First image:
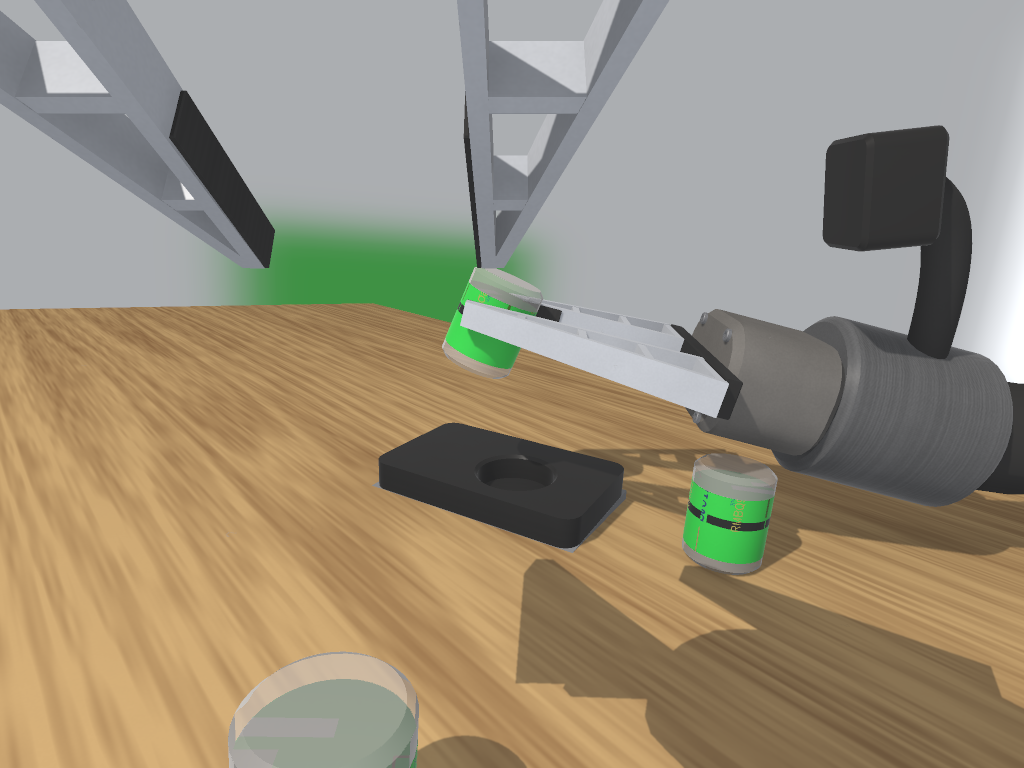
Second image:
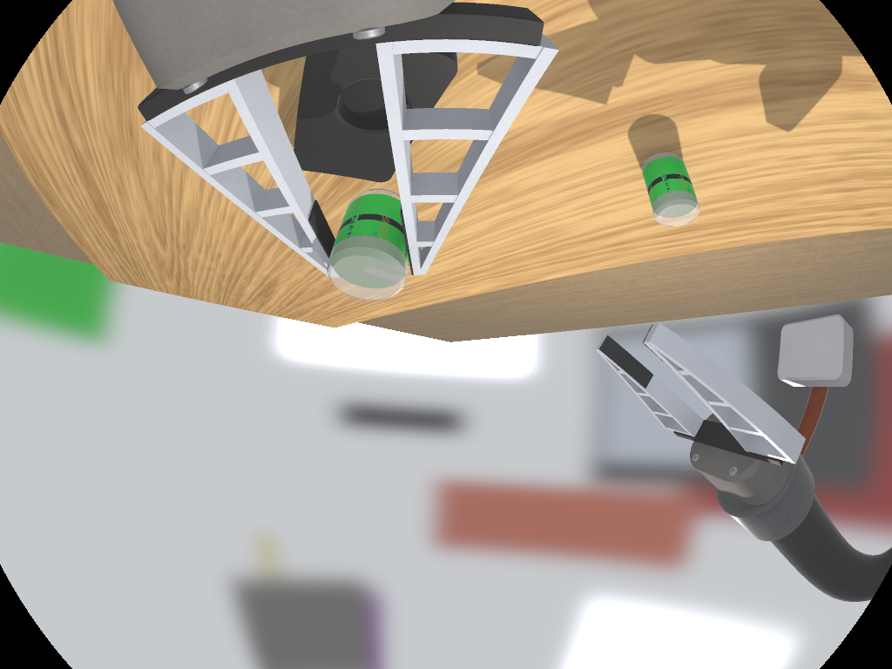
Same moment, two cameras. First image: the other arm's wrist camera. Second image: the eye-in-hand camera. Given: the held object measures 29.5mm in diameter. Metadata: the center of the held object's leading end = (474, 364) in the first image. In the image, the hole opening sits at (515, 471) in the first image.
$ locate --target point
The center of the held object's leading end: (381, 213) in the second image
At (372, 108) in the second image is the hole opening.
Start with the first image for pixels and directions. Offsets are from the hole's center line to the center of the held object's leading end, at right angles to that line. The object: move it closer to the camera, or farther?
Farther

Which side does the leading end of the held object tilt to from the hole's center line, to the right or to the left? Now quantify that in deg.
21° left

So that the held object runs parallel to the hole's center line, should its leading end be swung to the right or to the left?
right

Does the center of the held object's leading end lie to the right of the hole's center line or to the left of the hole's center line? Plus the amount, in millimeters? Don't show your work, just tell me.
19.3 mm left

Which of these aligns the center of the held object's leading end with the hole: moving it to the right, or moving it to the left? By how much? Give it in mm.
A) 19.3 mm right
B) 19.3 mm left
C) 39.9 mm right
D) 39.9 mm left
A
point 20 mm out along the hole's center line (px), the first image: (517, 429)
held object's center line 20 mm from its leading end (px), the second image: (373, 245)
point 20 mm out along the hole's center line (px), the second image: (366, 136)
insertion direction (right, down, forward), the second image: [0.00, -0.99, 0.14]
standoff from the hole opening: 49.5 mm
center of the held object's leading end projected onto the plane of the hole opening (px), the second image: (389, 133)
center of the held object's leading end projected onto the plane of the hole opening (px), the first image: (471, 474)
